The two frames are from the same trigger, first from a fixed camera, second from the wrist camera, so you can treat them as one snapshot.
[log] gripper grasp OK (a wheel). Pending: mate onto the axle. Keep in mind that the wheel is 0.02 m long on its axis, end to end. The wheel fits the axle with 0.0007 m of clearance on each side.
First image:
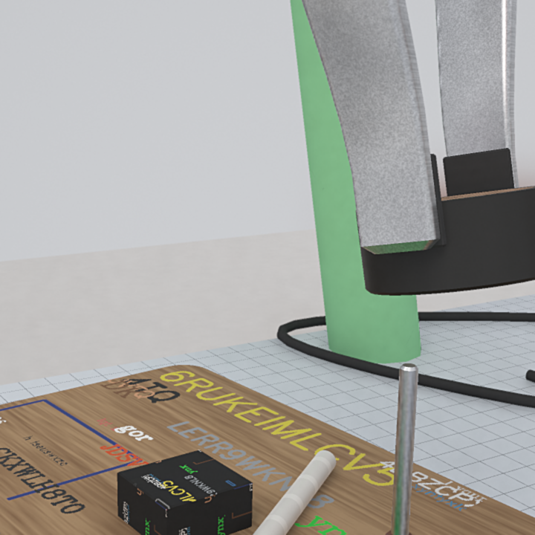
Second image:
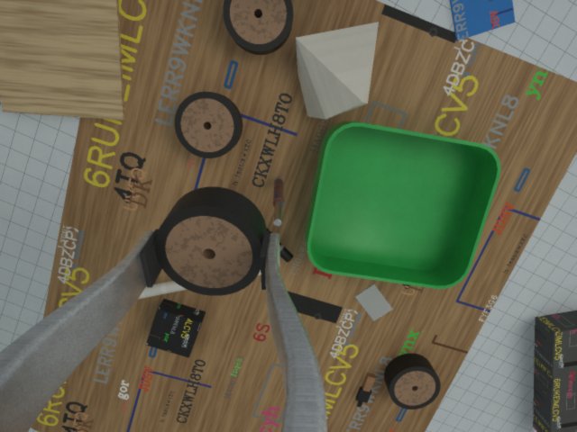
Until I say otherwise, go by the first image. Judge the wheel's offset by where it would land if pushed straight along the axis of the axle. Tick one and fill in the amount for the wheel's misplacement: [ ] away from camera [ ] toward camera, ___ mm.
Away from camera, 25.5 mm
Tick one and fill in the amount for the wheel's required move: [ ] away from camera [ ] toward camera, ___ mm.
Toward camera, 25.5 mm
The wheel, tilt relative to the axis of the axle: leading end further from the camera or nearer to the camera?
Nearer
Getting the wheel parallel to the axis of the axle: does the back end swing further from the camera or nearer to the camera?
Nearer
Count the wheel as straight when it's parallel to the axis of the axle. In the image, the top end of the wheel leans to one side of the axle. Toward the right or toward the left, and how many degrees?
Toward the left, 10°
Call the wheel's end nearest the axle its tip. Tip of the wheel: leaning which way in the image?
Right
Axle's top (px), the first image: (409, 365)
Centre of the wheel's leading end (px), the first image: (463, 280)
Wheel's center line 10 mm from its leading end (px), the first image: (458, 238)
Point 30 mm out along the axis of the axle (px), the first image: (417, 228)
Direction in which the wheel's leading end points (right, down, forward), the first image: [0.13, 0.99, 0.07]
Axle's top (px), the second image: (277, 223)
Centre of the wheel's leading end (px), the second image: (218, 230)
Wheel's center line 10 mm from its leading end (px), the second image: (213, 241)
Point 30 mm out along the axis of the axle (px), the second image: (276, 243)
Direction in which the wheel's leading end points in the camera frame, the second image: [0.02, -0.48, 0.88]
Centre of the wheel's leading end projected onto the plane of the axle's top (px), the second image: (222, 222)
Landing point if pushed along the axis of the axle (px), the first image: (459, 335)
